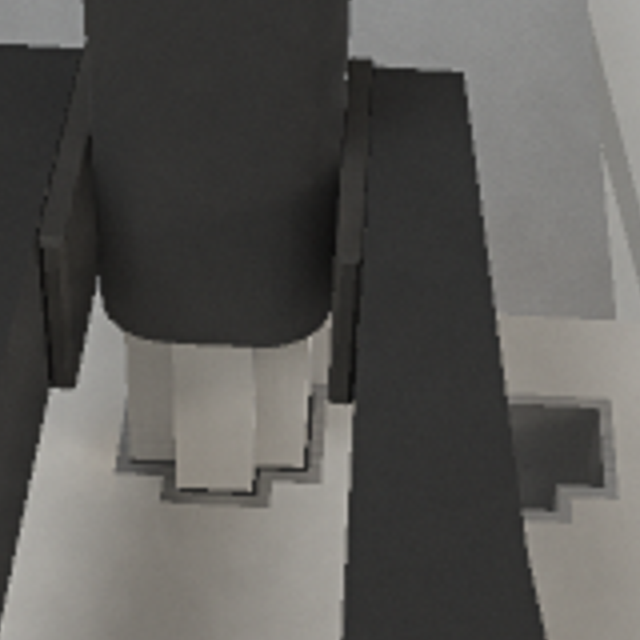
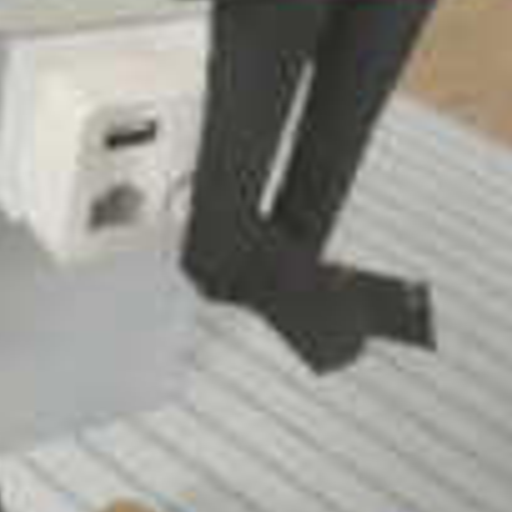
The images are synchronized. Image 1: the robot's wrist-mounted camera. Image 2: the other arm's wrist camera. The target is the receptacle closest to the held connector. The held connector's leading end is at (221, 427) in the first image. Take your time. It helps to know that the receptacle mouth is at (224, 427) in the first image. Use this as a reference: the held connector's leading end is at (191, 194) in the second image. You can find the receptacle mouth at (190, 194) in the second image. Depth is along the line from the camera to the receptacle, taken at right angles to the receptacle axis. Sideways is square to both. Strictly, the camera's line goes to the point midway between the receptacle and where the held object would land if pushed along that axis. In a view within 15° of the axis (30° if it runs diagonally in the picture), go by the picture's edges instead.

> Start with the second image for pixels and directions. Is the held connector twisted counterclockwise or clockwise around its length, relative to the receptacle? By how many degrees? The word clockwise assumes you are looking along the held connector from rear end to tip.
0.0°
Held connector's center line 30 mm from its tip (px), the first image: (221, 93)
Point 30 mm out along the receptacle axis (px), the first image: (224, 94)
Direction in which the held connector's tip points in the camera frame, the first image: [-0.07, 0.77, 0.64]
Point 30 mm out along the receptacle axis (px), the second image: (270, 274)
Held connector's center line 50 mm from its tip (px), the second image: (331, 333)
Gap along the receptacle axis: 0.2 mm
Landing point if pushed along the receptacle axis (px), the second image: (190, 193)
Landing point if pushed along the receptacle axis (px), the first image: (221, 428)
